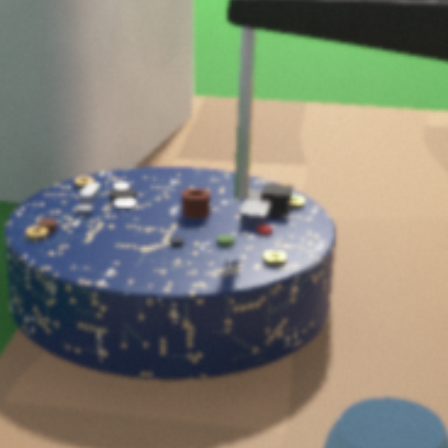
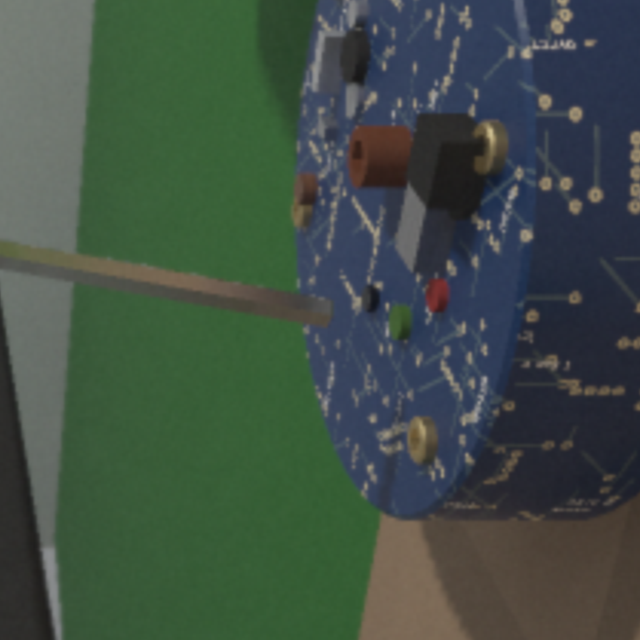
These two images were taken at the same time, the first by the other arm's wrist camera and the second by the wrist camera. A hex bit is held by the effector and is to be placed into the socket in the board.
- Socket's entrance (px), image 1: (196, 193)
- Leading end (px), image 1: (240, 199)
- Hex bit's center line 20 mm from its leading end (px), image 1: (245, 116)
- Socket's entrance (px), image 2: (357, 156)
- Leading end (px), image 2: (328, 313)
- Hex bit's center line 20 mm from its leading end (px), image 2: (166, 284)
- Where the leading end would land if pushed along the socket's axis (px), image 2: (371, 313)
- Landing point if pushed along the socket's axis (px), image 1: (240, 218)
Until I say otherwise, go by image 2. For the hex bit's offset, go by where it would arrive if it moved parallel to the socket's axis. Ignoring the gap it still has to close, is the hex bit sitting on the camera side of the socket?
Yes
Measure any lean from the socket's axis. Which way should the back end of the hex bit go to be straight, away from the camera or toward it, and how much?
Away from the camera, 4.5 degrees.
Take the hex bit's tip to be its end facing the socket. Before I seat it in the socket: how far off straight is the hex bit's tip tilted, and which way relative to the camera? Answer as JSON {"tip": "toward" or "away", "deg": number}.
{"tip": "away", "deg": 4.5}
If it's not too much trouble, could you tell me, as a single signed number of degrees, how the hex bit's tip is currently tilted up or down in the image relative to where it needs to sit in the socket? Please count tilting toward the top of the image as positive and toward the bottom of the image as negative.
-10.1°
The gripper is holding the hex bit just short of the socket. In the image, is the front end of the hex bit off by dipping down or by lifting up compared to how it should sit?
down
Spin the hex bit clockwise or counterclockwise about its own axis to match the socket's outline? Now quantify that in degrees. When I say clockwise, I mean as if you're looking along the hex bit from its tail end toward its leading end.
Can't tell exactly from this view: probably between 15.0° clockwise and 25.0° counterclockwise. I'd look again from closer, or from another side.
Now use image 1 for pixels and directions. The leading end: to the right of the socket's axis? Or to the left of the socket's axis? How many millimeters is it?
11.2 mm right
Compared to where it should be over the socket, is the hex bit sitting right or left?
right
